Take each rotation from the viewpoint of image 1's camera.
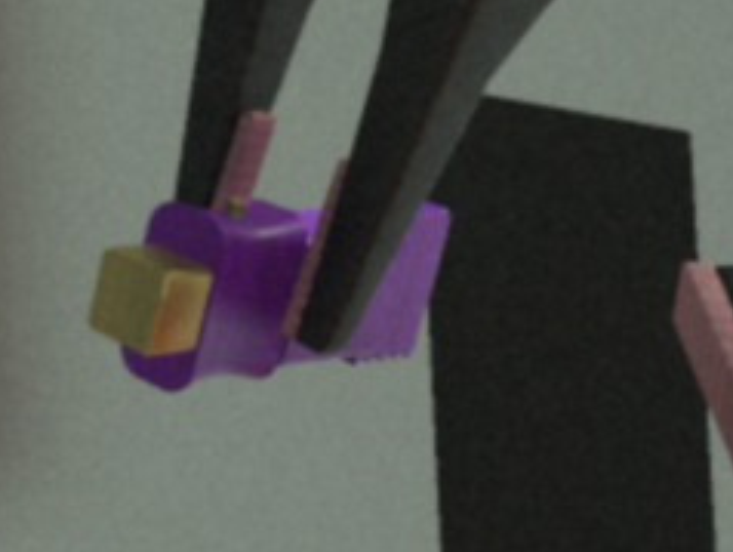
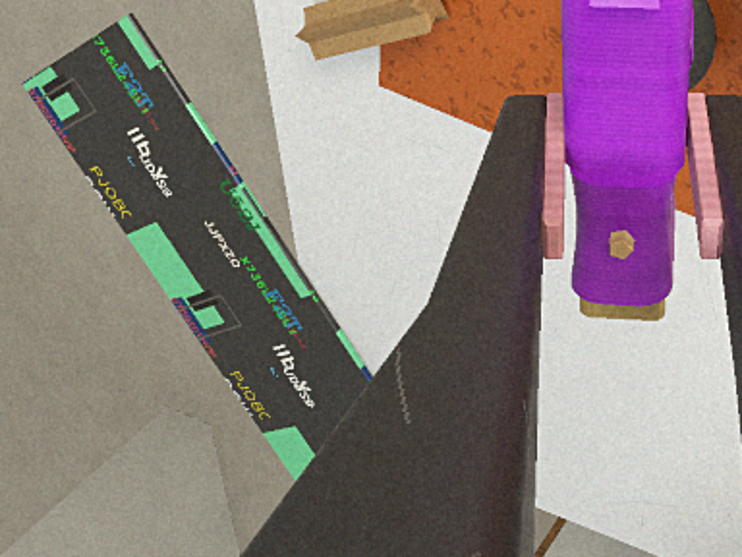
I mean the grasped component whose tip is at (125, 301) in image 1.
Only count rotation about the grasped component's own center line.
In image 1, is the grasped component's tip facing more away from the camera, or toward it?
Toward

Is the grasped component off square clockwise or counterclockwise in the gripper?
Counterclockwise

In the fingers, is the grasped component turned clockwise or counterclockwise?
Counterclockwise

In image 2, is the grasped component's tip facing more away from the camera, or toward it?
Away
